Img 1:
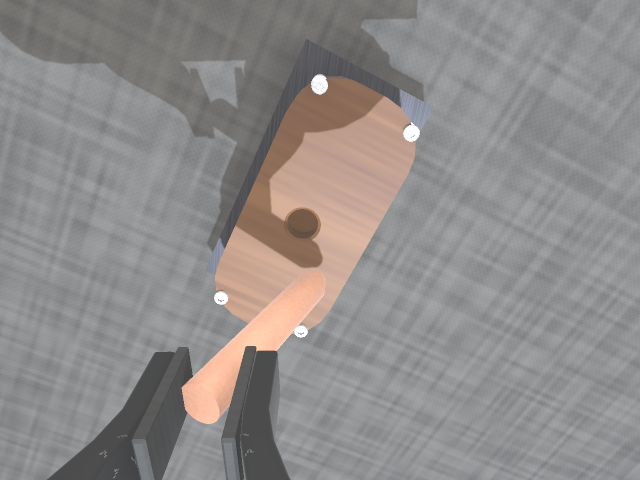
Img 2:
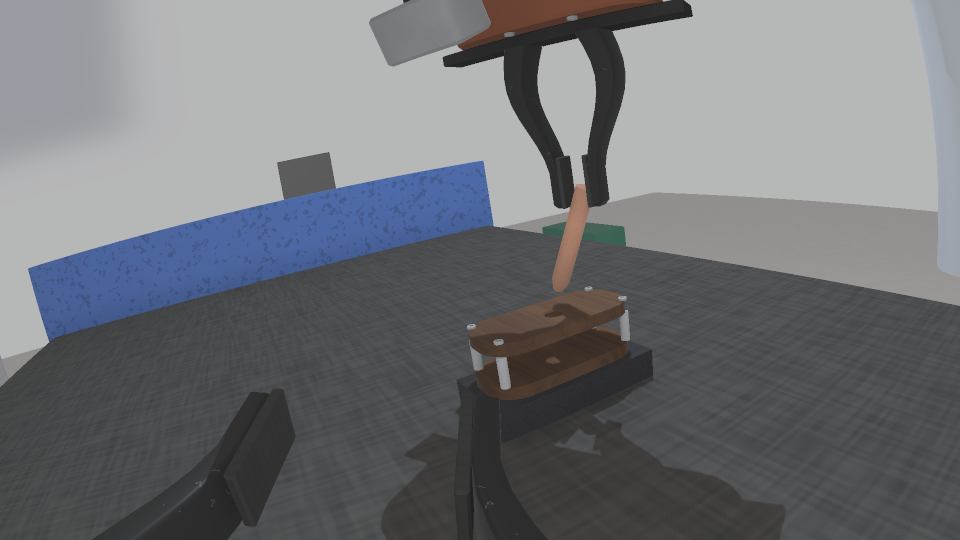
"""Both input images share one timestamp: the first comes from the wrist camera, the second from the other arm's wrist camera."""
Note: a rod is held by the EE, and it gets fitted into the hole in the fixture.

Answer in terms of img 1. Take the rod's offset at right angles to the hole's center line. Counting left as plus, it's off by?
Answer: -5.8 mm

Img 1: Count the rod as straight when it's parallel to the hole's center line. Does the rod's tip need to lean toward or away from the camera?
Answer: It needs to lean away from the camera.

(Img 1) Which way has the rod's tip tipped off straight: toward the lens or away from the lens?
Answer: Toward the lens, by 2°.

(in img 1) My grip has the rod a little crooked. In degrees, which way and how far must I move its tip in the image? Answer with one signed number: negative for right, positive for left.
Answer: 23°

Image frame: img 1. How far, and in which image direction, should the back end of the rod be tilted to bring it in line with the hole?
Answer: 23° to the right

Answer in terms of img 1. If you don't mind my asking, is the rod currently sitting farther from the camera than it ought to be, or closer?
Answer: farther
